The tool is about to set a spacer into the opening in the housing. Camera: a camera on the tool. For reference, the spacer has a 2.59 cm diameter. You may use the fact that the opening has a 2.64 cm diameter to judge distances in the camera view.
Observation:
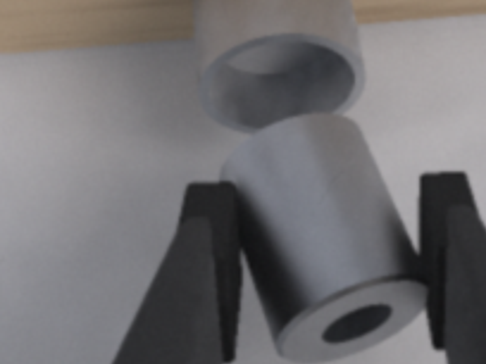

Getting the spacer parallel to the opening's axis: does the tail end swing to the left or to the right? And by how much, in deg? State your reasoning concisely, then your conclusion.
Leading end at (292, 160)
30 mm back along its center line: (353, 313)
If it were straight, that would be at (313, 323)
The difference has a component of 40.8 px to the right
At about 6.49 px/mm, that's 40.8 / 6.49 = 6.3 mm
Its tail end leans asin(6.3 / 30) = 12° that way, so its leading end points to the left
=> 12° left

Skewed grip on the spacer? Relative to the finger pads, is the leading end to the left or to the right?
Left

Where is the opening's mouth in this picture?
(283, 87)

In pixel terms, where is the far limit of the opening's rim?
(288, 128)

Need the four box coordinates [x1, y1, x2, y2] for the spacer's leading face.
[219, 113, 362, 204]

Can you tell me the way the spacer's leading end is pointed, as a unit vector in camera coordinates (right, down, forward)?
[-0.38, -0.75, 0.54]

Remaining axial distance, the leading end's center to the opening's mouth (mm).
15.9 mm

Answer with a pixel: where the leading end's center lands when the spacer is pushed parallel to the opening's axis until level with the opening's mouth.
(283, 88)
